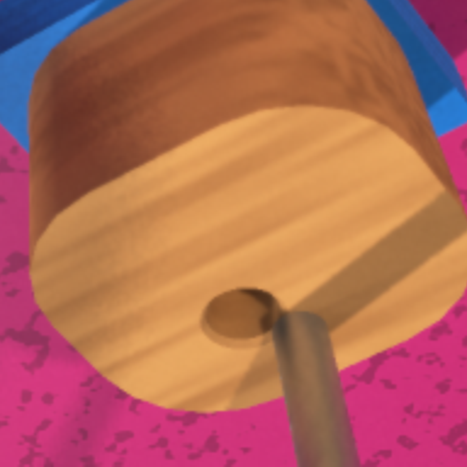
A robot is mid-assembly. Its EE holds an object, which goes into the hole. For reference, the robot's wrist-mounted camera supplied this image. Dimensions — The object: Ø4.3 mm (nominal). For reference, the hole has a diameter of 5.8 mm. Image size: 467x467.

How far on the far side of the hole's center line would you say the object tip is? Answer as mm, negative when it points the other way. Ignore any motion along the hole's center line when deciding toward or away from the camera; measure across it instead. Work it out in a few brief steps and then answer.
Tip at (299, 330), hole at (244, 319)
Gap along the axis ≈ 0.2 mm
Pushed straight in, it lands at (299, 329)
Its miss has a component of 17.9 px farther from the camera
Scale that way ≈ 9.02 px/mm
Offset = 17.9 / 9.02 = 2.0 mm
=> 2.0
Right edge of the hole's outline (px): (282, 313)
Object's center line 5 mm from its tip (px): (313, 394)
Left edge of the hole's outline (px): (206, 324)
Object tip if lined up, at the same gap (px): (244, 320)
